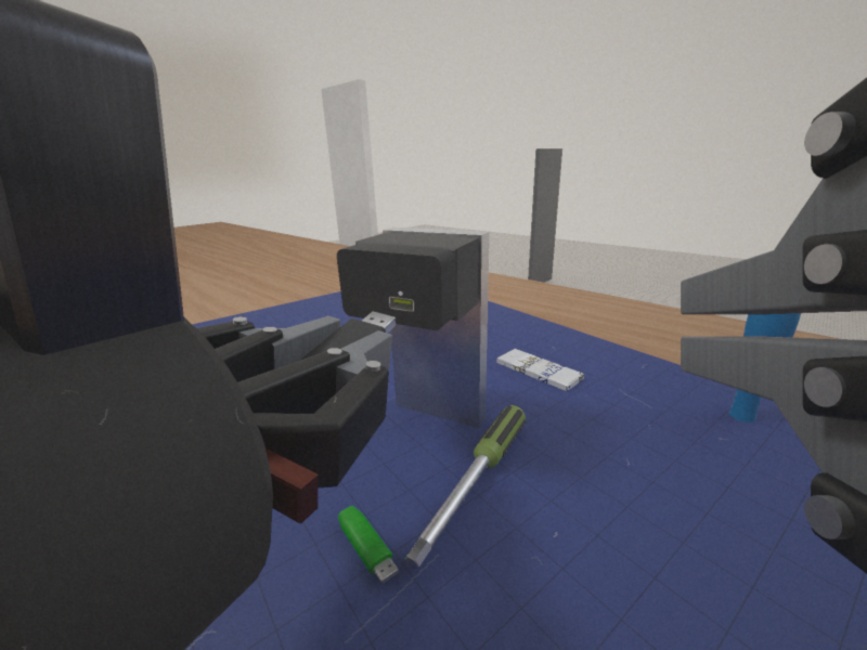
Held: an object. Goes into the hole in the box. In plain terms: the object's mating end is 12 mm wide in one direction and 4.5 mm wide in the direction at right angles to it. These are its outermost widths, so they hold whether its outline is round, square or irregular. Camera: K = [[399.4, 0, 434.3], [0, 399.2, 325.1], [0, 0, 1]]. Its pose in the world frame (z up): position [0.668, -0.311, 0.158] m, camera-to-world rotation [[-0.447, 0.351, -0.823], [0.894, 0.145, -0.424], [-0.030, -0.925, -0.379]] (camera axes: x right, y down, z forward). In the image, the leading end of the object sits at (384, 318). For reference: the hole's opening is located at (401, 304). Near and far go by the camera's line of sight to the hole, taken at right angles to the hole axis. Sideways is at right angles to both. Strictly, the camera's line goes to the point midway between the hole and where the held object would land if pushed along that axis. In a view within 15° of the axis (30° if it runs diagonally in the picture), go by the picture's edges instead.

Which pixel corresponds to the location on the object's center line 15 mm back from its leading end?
(365, 335)

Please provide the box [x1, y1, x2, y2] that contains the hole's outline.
[389, 297, 413, 310]

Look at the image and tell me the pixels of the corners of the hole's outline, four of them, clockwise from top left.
(389, 297), (412, 300), (413, 310), (390, 307)

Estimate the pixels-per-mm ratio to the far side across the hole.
1.7

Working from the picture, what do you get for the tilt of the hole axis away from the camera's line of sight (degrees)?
37°

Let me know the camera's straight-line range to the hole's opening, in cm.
19.3 cm

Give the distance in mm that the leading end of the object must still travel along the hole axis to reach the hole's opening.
14.7 mm

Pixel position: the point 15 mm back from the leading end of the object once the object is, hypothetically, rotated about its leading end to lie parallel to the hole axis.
(364, 330)

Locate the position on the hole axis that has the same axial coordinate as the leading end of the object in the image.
(384, 314)

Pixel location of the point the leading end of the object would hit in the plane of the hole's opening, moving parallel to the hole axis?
(401, 307)

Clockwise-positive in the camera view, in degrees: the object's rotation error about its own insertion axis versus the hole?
6°

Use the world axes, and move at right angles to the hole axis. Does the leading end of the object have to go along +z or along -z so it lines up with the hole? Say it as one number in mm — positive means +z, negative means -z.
+2.0

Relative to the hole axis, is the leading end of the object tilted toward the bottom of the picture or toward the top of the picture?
Up

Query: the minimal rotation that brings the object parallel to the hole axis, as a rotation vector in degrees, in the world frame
[0, -10, 1]

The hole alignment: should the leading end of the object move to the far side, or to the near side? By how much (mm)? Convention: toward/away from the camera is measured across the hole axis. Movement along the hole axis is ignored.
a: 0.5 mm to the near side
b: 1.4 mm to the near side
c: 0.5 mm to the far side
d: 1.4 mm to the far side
b

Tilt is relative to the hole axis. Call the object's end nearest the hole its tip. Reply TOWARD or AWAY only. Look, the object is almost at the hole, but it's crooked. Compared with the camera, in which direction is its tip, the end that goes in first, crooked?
TOWARD

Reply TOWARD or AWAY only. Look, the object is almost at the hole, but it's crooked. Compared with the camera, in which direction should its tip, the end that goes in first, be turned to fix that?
AWAY

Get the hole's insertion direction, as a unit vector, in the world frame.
[-1.00, 0.00, 0.00]

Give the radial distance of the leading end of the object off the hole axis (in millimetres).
2.1 mm
